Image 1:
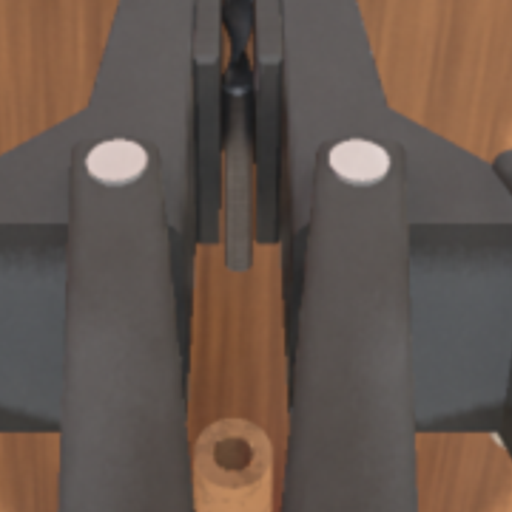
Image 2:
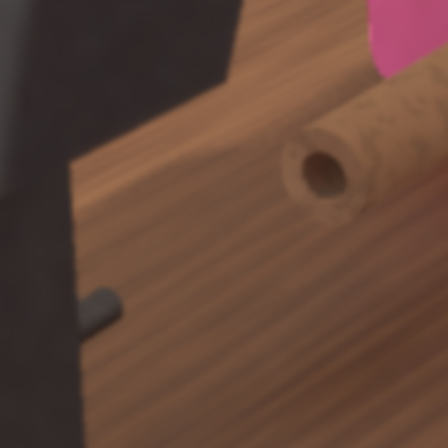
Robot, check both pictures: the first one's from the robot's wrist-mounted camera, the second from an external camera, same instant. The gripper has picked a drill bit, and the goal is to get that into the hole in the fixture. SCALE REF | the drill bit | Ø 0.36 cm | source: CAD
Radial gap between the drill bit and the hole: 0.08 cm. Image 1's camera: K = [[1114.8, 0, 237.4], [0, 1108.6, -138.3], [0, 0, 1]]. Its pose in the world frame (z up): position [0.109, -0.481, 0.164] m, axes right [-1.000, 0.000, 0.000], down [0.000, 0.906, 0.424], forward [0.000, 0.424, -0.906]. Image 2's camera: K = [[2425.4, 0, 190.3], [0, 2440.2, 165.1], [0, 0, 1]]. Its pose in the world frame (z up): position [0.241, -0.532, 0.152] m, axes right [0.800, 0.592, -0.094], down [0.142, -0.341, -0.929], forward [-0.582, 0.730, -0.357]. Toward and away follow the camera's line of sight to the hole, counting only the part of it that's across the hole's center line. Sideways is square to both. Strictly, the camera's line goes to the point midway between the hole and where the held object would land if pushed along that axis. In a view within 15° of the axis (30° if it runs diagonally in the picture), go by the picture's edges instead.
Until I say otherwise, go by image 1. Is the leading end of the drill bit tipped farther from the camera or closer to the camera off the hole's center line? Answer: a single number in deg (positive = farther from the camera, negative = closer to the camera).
0
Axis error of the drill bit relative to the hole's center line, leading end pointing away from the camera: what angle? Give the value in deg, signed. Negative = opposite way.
0
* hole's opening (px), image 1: (233, 452)
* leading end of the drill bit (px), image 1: (239, 263)
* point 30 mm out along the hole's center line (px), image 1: (232, 285)
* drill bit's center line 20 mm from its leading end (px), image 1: (238, 130)
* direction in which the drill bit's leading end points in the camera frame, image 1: [0.01, 0.90, 0.43]
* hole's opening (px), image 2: (323, 176)
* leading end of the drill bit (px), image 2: (111, 303)
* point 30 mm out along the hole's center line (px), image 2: (143, 289)
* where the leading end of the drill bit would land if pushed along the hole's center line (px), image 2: (317, 174)
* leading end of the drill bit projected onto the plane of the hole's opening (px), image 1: (238, 453)
